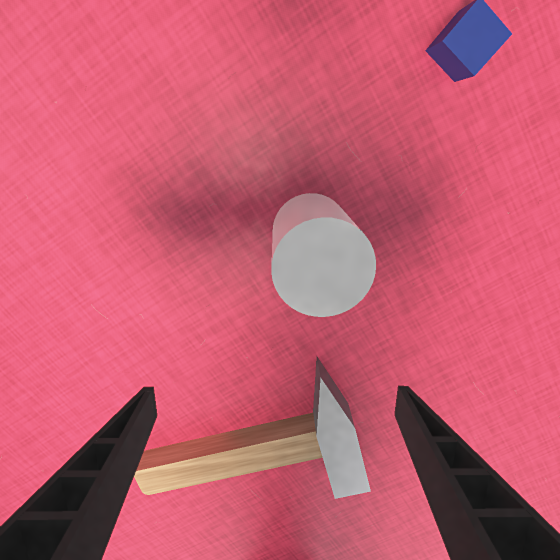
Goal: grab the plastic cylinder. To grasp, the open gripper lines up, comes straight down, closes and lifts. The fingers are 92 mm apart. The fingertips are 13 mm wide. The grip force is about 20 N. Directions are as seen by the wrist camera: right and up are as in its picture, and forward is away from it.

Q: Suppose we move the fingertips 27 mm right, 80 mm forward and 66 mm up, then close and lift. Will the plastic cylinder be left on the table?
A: No
